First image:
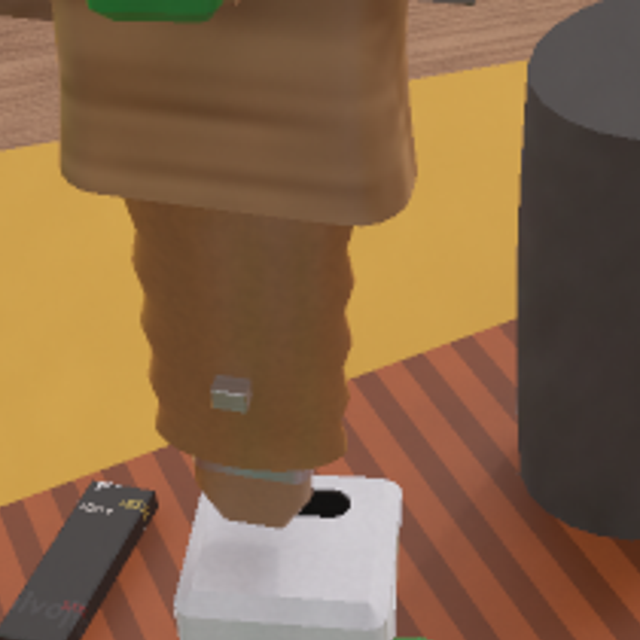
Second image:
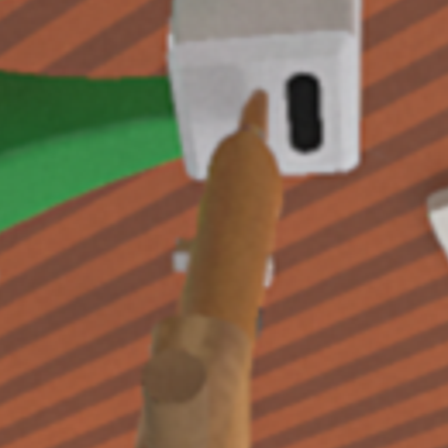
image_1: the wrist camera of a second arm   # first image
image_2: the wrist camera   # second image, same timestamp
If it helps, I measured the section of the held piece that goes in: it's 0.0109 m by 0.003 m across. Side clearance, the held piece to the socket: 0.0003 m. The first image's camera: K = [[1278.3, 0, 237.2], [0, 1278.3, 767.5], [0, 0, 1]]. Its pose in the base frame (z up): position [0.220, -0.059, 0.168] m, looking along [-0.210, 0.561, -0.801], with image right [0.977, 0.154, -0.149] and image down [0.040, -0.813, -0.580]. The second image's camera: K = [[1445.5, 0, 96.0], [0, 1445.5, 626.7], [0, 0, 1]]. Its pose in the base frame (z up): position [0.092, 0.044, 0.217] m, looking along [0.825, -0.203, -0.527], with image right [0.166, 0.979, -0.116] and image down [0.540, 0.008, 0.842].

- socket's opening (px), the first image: (290, 501)
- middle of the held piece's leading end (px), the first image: (255, 517)
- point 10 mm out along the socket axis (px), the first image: (287, 419)
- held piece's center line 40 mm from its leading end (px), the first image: (234, 128)
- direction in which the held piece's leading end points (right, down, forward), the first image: [0.05, 0.48, 0.87]
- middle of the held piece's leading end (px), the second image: (259, 111)
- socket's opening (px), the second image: (304, 114)
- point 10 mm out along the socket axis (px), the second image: (301, 181)
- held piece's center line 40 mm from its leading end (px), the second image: (198, 417)
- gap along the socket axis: 0.20 cm
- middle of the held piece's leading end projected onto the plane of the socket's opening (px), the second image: (260, 98)
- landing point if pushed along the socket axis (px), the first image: (256, 532)
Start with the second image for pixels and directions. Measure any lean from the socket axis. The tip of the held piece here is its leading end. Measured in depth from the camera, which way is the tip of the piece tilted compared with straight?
Toward the camera
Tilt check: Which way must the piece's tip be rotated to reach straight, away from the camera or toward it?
The tip must be rotated 3° away from the camera.
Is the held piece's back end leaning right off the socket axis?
no
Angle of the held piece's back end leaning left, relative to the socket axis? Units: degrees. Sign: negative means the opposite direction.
6
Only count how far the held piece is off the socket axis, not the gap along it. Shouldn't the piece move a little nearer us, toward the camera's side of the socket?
No
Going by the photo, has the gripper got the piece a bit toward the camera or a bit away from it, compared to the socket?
A bit toward the camera, 2.2 mm.
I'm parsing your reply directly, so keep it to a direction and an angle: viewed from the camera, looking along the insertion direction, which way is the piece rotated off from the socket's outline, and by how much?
clockwise 6°
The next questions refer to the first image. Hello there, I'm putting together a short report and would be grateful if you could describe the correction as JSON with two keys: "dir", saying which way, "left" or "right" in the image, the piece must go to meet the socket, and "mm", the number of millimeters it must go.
{"dir": "right", "mm": 3.5}
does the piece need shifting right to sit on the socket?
yes
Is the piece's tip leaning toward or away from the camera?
It's leaning away from the camera.
